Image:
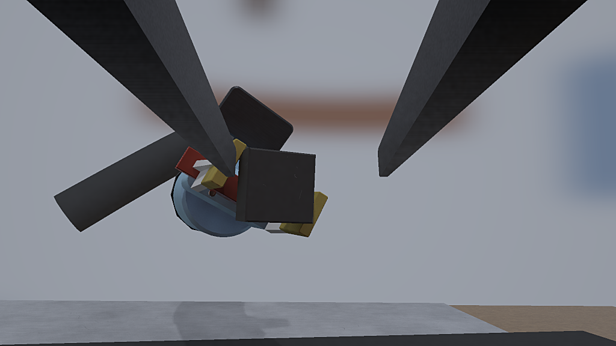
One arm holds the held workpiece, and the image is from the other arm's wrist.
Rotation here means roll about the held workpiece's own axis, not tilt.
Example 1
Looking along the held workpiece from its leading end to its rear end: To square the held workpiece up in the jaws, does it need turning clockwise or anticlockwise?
clockwise
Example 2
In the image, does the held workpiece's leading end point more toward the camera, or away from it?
toward
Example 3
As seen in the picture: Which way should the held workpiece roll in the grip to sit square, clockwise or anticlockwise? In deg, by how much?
27° clockwise
